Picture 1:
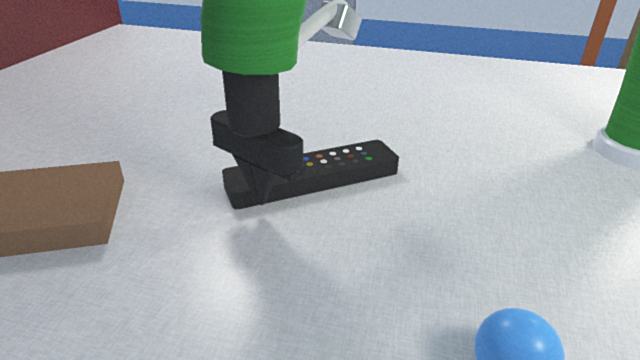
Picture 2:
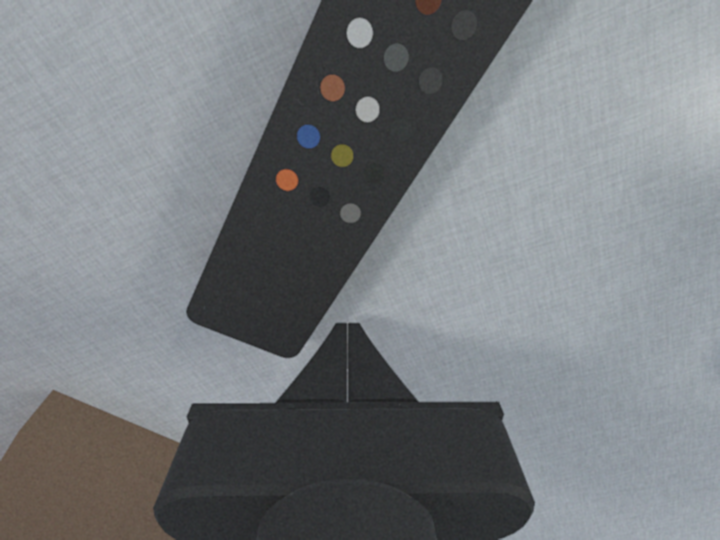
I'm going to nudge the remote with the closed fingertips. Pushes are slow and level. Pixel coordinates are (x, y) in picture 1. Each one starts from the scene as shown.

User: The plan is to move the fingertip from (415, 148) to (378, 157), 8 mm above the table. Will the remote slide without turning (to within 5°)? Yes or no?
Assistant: Yes

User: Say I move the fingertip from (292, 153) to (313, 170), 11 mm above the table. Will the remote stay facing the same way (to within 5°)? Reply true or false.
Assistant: true

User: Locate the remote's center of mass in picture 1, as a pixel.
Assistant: (313, 171)
